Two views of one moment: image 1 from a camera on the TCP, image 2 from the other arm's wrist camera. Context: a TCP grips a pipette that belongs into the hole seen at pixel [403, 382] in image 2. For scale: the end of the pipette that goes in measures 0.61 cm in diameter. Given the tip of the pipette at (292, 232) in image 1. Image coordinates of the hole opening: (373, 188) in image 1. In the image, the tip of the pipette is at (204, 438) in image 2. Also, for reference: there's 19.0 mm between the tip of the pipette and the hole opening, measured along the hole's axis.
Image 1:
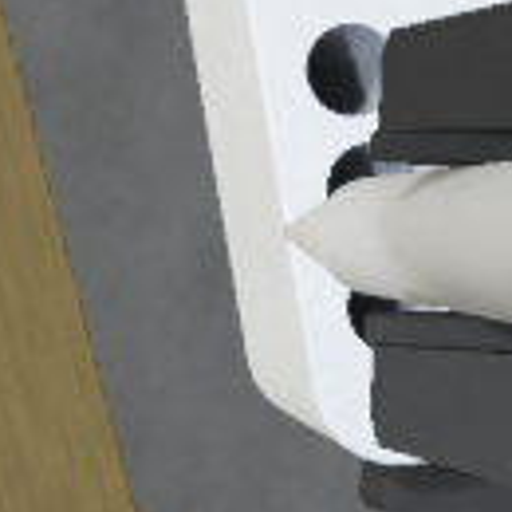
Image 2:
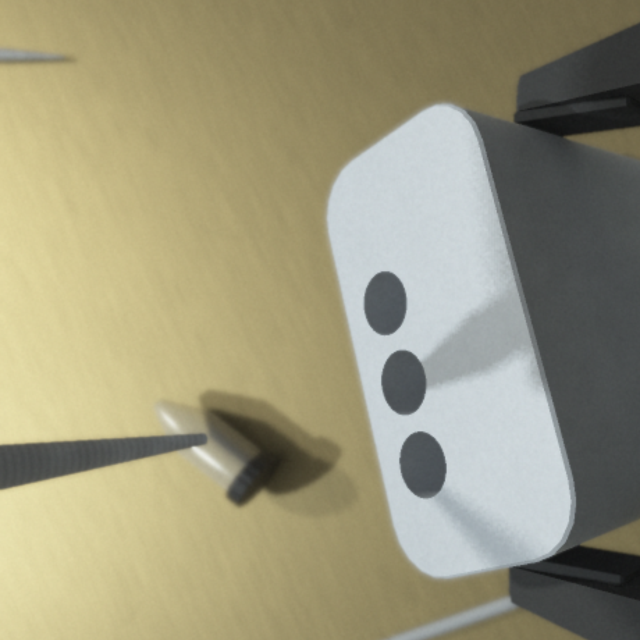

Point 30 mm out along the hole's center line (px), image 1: (451, 181)
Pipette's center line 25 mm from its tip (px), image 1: (347, 234)
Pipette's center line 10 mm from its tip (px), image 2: (99, 453)
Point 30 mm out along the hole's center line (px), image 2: (132, 408)
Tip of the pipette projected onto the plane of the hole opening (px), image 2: (355, 418)
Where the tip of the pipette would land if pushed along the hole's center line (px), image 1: (259, 231)

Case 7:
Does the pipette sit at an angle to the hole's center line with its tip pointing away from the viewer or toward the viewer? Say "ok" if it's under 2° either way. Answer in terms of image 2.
ok

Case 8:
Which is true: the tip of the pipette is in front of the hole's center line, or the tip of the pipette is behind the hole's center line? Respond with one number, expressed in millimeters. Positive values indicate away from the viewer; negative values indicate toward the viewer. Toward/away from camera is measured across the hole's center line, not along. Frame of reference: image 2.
9.0

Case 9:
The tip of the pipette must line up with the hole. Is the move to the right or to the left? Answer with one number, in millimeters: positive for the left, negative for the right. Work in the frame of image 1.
-9.1

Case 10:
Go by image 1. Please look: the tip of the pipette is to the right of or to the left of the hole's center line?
Left

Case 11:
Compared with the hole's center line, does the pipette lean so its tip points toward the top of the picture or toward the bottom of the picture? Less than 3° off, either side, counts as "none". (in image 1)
none
